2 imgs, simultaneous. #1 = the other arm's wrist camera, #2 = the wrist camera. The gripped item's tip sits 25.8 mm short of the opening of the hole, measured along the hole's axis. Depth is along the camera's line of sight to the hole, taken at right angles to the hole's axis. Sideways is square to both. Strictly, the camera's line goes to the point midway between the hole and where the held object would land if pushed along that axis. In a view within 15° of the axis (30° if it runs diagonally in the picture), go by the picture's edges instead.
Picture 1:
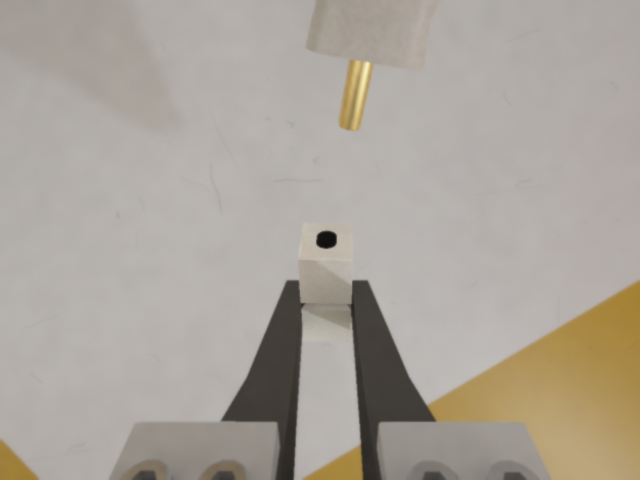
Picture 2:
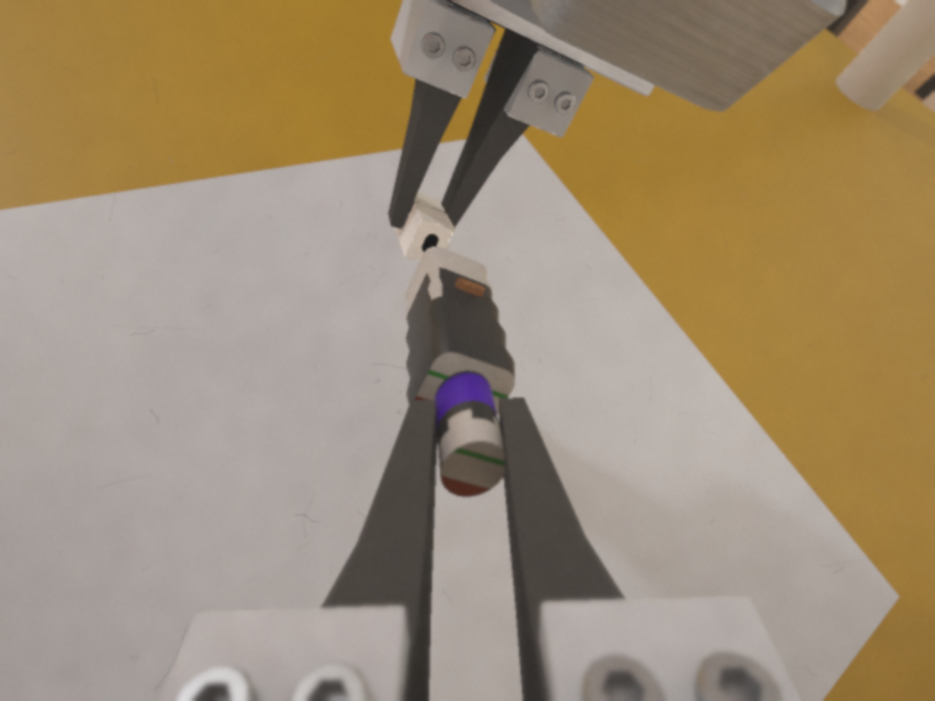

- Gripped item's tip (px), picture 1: (349, 124)
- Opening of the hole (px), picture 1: (326, 239)
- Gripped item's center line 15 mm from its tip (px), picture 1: (370, 16)
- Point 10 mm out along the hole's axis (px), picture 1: (326, 196)
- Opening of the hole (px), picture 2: (430, 243)
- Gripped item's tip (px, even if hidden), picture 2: (443, 266)
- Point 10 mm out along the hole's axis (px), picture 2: (437, 259)
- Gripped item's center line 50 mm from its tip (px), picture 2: (460, 381)
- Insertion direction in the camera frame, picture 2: [-0.24, -0.57, 0.78]
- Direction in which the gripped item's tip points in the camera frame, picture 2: [-0.10, -0.53, 0.85]
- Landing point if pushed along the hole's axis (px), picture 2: (424, 224)
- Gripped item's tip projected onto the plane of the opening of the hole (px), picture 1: (346, 254)

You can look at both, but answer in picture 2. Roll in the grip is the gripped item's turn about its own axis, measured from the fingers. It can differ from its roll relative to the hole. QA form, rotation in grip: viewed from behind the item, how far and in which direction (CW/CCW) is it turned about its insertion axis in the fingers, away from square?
26° CW

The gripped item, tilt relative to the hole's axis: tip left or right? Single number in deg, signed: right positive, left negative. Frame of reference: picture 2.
6

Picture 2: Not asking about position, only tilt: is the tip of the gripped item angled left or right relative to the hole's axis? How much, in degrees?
Right, 6°

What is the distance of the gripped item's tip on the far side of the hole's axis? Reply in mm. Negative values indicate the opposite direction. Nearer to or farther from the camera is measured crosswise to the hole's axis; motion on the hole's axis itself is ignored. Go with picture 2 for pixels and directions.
-6

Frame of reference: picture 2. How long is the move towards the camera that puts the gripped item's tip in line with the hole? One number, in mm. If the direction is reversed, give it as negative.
-6

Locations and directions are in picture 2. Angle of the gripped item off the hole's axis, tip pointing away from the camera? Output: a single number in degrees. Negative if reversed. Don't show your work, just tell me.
7

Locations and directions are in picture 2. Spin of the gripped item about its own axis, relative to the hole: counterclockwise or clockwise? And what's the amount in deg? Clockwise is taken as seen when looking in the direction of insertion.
0°
